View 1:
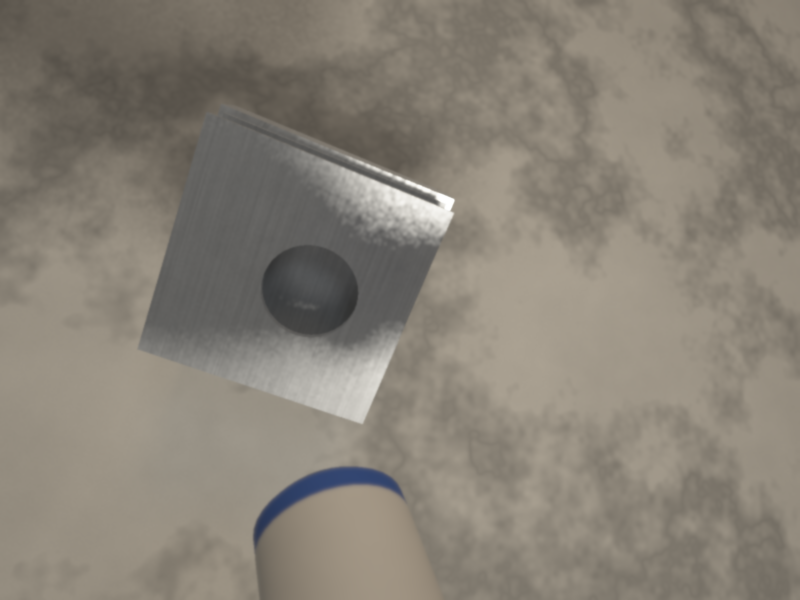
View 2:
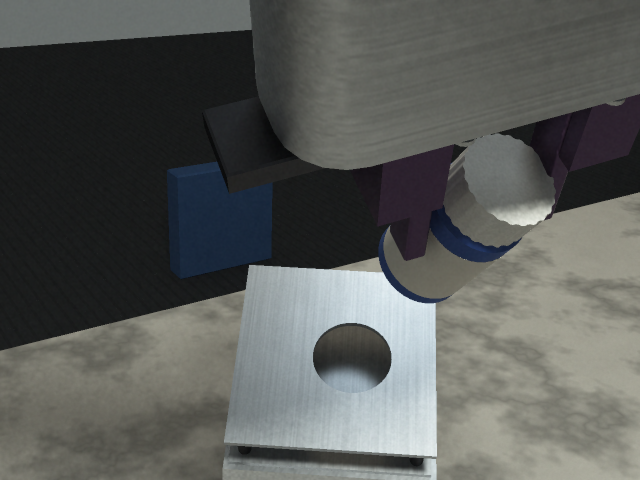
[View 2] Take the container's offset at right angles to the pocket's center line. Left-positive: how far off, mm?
-17.8 mm
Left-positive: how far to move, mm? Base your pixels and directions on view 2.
17.8 mm
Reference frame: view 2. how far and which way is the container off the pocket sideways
17.8 mm right
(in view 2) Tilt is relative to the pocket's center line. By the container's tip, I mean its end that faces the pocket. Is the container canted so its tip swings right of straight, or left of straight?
Left
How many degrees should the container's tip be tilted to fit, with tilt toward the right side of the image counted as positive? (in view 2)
21°
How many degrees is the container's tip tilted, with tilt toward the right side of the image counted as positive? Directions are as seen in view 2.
-21°
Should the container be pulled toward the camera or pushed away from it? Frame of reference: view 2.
pushed
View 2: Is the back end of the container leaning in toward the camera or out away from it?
toward
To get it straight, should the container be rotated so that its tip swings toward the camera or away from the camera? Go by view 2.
Toward the camera
